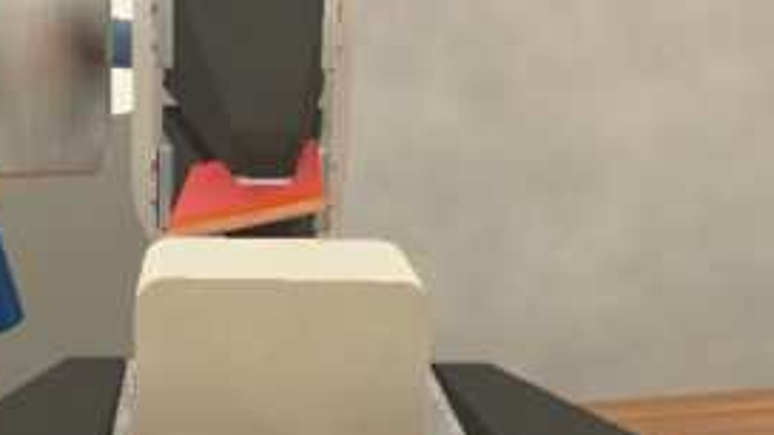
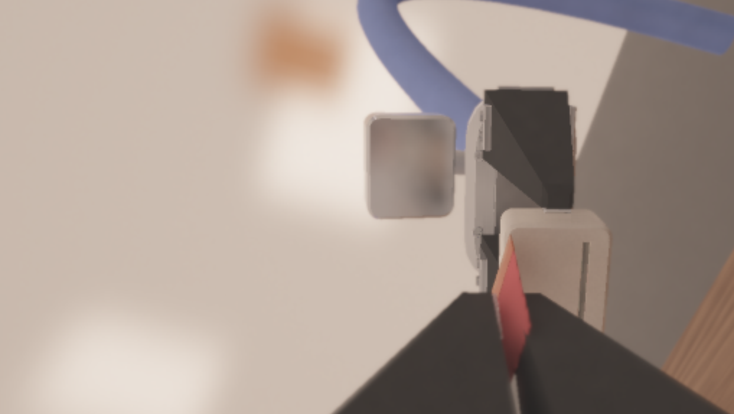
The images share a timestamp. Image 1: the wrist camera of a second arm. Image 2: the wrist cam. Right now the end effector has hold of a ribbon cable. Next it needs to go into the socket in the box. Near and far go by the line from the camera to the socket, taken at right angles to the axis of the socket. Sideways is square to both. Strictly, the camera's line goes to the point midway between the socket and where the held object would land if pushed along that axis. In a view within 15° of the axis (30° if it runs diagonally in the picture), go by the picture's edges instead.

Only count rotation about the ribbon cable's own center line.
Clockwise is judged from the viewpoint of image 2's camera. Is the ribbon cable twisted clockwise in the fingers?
yes

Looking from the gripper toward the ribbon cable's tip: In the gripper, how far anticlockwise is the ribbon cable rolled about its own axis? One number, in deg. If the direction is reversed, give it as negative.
-14
